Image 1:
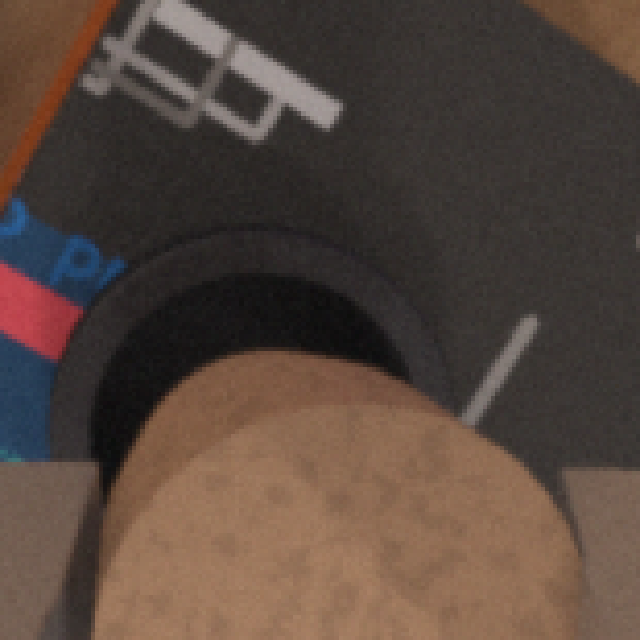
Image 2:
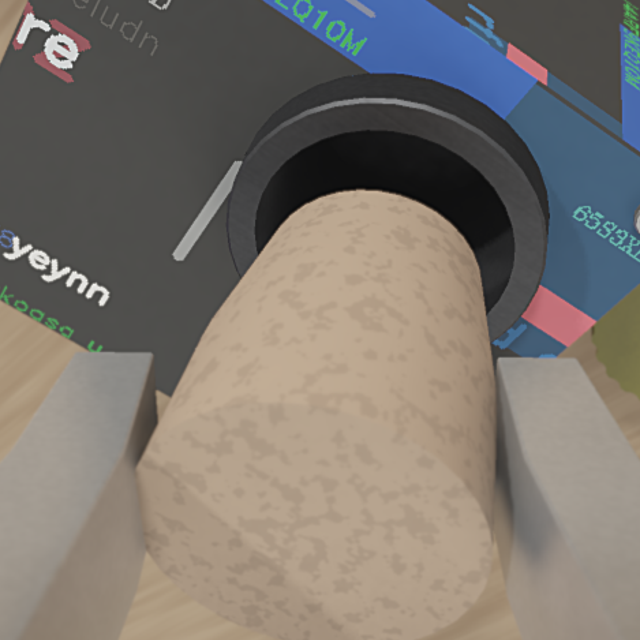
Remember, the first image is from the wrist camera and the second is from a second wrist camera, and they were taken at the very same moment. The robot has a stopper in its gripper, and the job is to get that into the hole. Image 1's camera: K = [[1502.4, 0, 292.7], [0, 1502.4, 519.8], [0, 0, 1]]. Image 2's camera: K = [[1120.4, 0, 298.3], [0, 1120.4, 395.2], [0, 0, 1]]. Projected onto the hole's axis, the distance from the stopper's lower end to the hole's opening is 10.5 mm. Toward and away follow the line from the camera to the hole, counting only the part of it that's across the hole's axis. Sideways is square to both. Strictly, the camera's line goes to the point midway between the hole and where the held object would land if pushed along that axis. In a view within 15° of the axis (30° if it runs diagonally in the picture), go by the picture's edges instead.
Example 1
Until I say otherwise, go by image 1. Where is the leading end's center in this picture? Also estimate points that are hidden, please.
[269, 488]
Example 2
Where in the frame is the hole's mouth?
[257, 440]
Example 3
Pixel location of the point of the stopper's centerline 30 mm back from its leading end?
[322, 600]
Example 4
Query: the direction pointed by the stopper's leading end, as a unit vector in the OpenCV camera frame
[-0.15, -0.29, 0.94]
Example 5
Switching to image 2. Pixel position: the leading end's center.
[371, 284]
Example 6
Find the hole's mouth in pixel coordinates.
[382, 247]
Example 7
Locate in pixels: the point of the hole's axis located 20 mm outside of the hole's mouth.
[356, 348]
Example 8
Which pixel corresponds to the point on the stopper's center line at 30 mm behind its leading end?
[325, 464]
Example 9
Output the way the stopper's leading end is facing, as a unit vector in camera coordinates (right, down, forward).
[0.20, -0.66, 0.72]
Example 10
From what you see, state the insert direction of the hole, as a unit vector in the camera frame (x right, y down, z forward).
[0.20, -0.66, 0.72]
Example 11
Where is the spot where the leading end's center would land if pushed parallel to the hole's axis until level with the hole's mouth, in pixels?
[384, 235]
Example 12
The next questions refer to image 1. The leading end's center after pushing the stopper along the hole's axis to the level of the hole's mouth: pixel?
[255, 459]
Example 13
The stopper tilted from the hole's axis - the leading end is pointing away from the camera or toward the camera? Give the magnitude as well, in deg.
0°
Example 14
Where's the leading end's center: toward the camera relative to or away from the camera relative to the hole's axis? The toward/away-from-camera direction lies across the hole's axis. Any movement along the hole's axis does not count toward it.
away
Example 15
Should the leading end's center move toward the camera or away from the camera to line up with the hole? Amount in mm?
toward, 1.7 mm
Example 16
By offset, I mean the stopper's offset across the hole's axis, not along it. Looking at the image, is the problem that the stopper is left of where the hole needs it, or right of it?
It's left of it.
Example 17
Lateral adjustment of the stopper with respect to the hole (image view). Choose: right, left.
Right
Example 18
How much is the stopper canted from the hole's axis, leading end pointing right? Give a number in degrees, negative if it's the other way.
0
